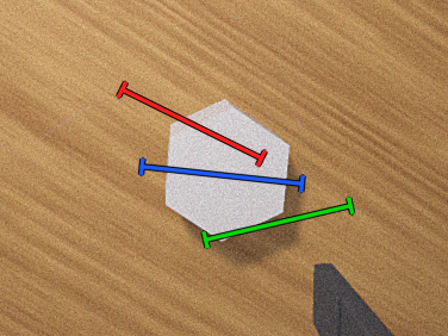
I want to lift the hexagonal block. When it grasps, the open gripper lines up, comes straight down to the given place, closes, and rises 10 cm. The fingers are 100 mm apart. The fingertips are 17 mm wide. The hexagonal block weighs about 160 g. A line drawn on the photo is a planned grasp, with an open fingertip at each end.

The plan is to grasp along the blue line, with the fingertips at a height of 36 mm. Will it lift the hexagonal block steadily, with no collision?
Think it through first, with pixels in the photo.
Open fingertips: [142, 166] and [301, 183]
Way in: clear.
The fingers overlap it by 3 mm from their tips.
Width at the pads: 72 mm
Once gripped, the pads press on it head-on.
Weight: about 160 g
Center of mass: [223, 165], 2 mm horizontally from the middle of where it's gripped
The pads can hold that.
Answer: Yes
